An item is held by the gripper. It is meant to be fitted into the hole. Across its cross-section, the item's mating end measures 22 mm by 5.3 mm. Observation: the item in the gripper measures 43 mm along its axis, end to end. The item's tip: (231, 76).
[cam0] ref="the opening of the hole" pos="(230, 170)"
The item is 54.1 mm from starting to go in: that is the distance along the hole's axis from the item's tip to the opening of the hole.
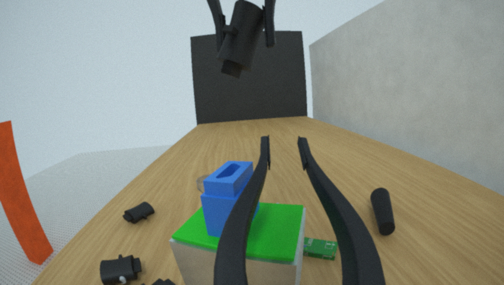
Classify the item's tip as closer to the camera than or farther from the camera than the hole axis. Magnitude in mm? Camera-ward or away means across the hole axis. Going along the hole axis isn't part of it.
14.1 mm farther
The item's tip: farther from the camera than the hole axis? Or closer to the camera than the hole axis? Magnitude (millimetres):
14.1 mm farther
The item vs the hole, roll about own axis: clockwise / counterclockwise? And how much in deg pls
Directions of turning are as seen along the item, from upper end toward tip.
0 degrees
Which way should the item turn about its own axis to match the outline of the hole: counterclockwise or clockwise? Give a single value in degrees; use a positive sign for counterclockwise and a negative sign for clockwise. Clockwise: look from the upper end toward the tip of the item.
0
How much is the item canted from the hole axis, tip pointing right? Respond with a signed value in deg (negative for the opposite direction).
-20
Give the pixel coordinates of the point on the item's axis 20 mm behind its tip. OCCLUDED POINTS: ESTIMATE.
(240, 45)
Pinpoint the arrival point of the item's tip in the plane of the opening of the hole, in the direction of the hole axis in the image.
(238, 162)
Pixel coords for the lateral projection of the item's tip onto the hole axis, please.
(221, 74)
